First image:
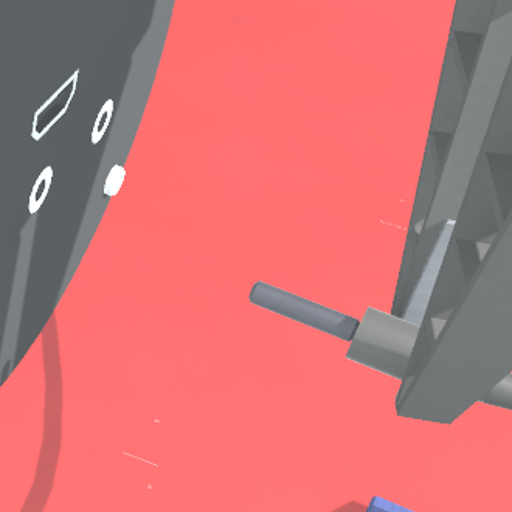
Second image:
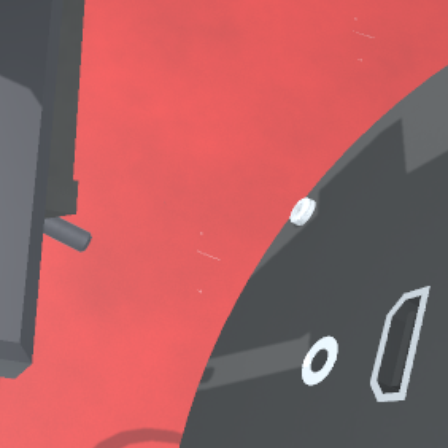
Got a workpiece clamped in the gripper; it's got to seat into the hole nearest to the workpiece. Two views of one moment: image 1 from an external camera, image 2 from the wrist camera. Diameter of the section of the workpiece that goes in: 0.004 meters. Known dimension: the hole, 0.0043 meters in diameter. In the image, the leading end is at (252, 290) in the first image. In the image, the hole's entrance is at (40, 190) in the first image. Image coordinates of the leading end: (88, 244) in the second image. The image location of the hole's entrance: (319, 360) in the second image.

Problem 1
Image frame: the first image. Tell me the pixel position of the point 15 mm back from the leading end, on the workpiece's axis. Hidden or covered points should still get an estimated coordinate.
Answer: (339, 324)
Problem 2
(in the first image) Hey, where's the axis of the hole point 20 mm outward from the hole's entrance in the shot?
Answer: (143, 230)
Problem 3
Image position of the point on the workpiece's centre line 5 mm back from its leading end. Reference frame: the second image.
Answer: (63, 231)
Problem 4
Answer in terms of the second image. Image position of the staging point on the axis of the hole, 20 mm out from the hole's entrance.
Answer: (202, 300)
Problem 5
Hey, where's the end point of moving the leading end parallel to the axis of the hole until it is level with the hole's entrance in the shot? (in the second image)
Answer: (310, 357)
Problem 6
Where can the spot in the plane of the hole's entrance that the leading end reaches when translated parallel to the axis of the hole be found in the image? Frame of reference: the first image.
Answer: (35, 205)
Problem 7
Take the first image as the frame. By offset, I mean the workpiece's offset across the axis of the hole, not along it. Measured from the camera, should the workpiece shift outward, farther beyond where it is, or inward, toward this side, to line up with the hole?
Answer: Inward
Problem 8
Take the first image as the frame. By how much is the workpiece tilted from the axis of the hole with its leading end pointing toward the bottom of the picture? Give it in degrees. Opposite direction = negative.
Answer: 0
